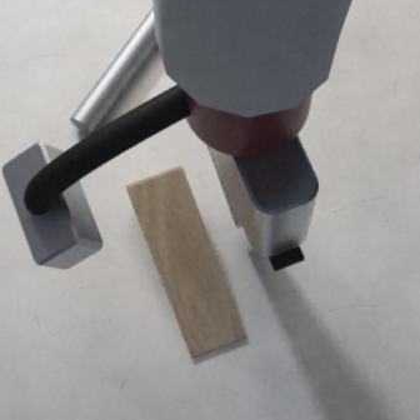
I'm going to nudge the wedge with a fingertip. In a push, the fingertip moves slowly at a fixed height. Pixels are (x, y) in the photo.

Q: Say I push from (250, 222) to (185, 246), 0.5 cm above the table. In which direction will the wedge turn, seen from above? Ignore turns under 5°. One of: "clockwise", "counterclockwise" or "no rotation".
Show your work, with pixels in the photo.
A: In the photo, it goes mostly left.
The center of mass is at (178, 243). Projected to the push's height, it's at (179, 247).
The push's line passes through the center of mass.
Pushing left, through the center of mass, slides it with almost no turn.
Answer: no rotation
